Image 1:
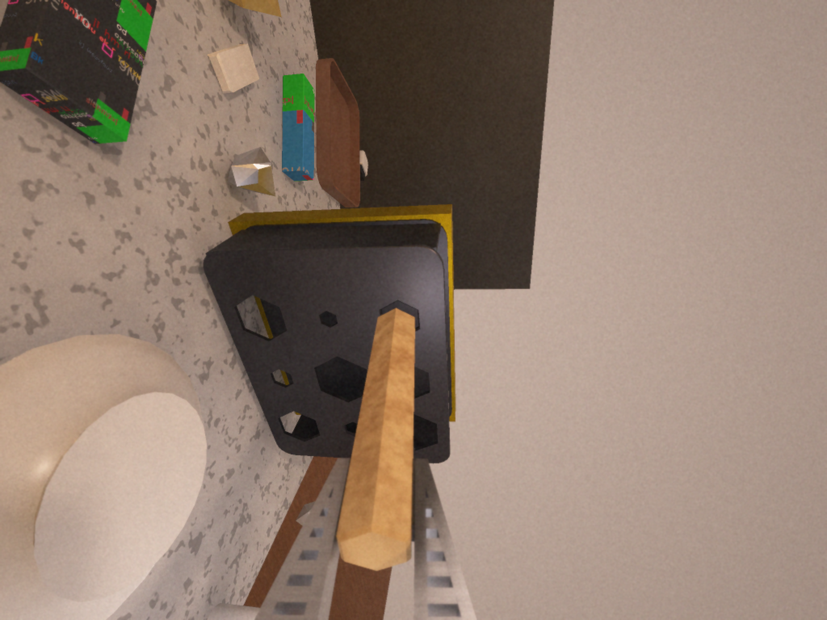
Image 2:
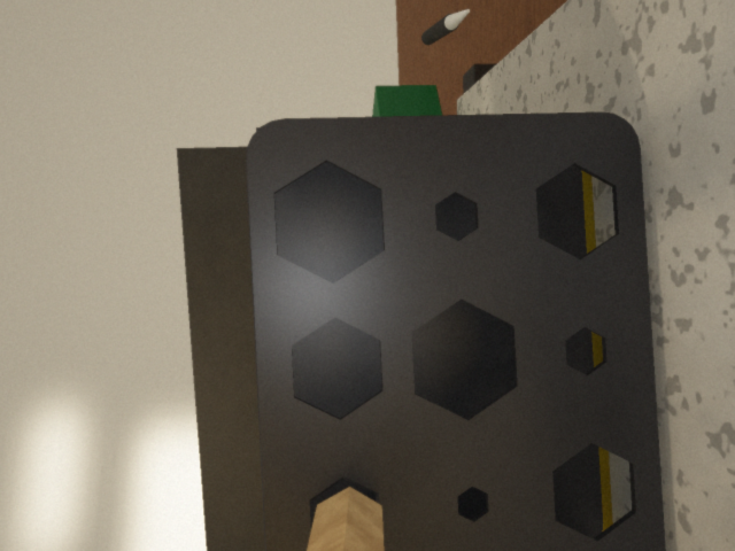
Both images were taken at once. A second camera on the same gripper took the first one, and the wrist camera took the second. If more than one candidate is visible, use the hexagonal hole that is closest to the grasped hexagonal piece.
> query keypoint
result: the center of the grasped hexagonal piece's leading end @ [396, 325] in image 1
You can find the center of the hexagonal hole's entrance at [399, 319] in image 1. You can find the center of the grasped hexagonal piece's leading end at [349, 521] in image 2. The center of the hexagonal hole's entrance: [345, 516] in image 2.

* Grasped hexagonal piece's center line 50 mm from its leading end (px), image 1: [390, 390]
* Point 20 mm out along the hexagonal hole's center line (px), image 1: [393, 341]
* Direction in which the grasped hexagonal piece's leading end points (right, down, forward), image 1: [0.01, -0.50, 0.86]
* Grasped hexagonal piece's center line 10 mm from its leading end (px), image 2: [348, 539]
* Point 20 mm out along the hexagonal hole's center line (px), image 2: [349, 549]
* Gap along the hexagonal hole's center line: 5 mm
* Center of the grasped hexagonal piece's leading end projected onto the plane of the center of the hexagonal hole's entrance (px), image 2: [348, 515]
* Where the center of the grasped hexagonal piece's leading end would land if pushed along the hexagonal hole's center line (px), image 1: [398, 320]
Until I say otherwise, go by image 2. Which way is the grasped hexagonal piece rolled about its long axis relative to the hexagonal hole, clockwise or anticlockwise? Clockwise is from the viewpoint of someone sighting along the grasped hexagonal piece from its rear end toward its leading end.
Clockwise
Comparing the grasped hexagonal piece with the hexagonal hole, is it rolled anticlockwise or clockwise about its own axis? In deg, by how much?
Clockwise, 4°
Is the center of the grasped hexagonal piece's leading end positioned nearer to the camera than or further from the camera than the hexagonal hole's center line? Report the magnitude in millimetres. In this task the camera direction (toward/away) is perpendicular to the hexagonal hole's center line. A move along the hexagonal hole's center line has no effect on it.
0 mm
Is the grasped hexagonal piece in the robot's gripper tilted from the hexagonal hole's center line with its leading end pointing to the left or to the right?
Right
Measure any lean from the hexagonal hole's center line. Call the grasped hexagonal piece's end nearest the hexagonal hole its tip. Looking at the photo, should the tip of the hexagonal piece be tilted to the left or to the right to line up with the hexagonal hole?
To the left.
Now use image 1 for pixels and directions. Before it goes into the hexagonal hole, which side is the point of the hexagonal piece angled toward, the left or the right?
It's angled toward the left.
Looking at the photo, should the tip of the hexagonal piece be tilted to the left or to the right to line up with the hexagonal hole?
To the right.
